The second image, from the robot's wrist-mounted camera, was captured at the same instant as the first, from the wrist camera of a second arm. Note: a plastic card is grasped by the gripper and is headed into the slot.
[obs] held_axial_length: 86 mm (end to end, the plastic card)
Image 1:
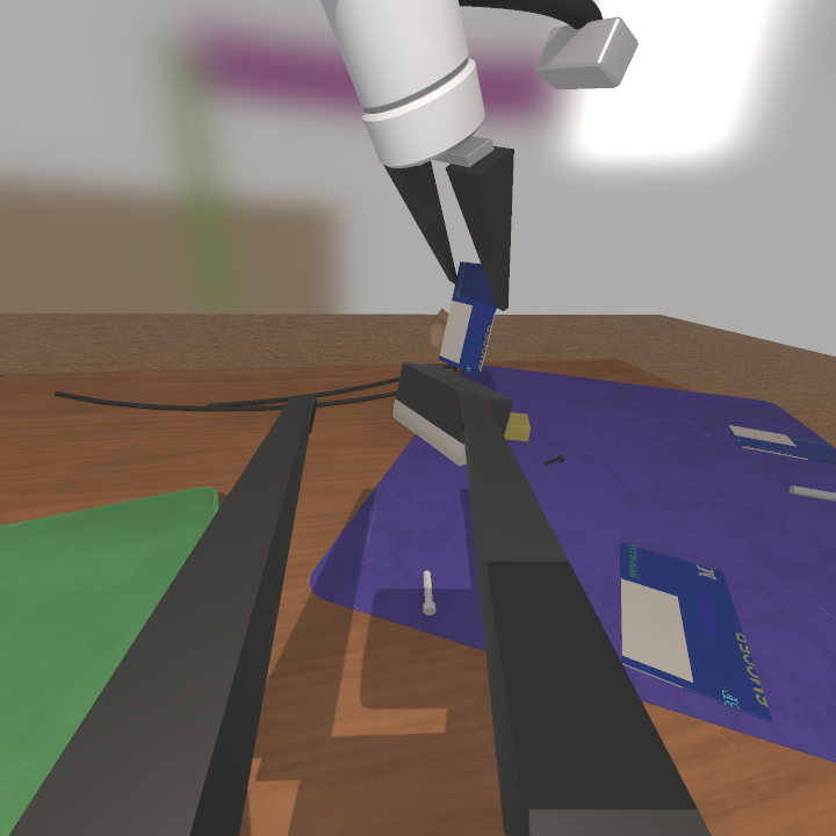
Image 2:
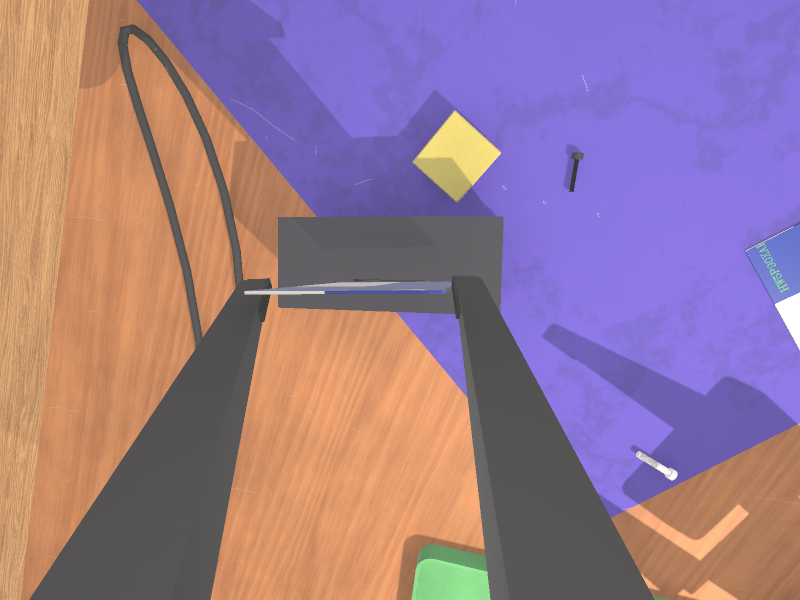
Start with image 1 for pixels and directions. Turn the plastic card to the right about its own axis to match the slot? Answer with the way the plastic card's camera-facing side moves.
No
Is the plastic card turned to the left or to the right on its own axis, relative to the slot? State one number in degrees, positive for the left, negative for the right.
-2
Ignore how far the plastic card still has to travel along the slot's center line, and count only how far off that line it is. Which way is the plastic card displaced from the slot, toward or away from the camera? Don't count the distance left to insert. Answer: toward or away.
away
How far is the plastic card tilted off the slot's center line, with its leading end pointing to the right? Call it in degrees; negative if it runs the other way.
0
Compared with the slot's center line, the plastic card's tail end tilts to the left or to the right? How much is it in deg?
0 deg
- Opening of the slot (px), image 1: (455, 383)
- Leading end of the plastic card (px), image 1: (457, 368)
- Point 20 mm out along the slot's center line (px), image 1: (460, 361)
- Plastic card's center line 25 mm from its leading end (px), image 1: (464, 339)
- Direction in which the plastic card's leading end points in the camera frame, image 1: [-0.20, 0.93, 0.30]
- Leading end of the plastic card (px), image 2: (401, 282)
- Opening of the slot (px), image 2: (408, 281)
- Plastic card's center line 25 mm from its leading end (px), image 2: (389, 284)
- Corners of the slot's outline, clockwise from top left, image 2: (355, 279), (464, 281), (464, 284), (355, 281)
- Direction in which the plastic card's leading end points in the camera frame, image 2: [0.19, -0.07, 0.98]
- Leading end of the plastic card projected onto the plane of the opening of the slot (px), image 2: (406, 282)
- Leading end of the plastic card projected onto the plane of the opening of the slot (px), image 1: (454, 383)
